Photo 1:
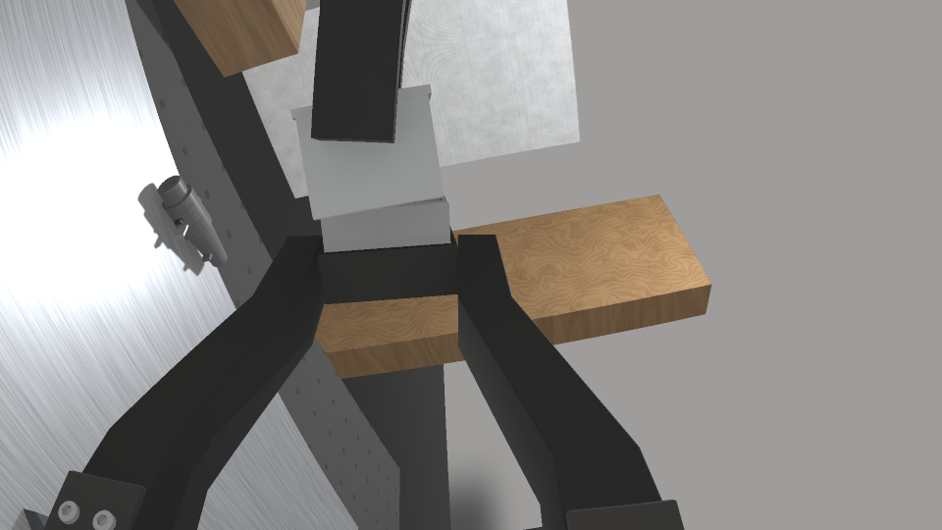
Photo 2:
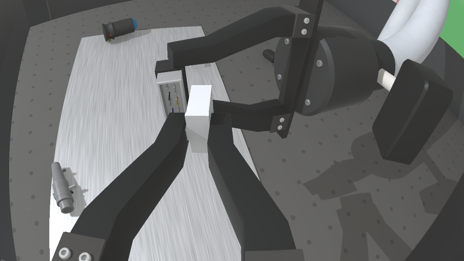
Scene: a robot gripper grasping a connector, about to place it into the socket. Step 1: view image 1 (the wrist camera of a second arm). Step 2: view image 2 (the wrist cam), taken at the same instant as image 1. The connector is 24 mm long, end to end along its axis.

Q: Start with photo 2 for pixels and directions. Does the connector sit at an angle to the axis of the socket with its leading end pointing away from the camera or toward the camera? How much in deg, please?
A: Toward, 7 degrees

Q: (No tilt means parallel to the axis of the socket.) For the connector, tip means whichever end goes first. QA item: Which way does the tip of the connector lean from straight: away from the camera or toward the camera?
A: The tip leans 7° toward the camera.

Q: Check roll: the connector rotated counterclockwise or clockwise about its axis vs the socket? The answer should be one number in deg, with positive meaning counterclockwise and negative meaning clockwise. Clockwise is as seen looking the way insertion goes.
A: -1

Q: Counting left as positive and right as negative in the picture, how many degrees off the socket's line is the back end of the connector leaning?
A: 10°

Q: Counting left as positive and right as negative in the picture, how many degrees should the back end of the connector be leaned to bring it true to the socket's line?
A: -10°

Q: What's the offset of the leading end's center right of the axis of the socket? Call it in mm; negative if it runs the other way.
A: 18

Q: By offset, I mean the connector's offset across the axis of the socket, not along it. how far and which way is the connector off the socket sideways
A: 18 mm right

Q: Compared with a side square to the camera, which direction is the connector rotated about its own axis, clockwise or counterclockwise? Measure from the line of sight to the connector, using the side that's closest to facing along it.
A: Counterclockwise
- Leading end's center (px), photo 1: (379, 206)
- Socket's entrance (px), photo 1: (384, 199)
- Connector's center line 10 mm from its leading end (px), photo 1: (372, 161)
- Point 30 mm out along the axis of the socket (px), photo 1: (377, 80)
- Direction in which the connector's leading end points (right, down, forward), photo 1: [0.15, 0.97, 0.20]
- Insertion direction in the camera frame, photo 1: [0.03, 0.93, 0.36]
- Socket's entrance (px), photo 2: (173, 104)
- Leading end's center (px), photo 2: (203, 103)
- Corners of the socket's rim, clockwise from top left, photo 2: (159, 84), (179, 81), (186, 121), (168, 123)
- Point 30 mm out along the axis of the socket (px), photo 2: (172, 140)
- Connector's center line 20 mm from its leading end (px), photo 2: (200, 130)
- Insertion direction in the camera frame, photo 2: [-0.16, -0.68, 0.72]
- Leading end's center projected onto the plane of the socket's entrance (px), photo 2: (203, 101)
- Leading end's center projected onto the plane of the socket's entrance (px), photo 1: (380, 217)

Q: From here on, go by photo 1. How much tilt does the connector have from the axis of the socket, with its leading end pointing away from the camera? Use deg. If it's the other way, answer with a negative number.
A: -10

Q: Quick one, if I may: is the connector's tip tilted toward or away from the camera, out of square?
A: Toward
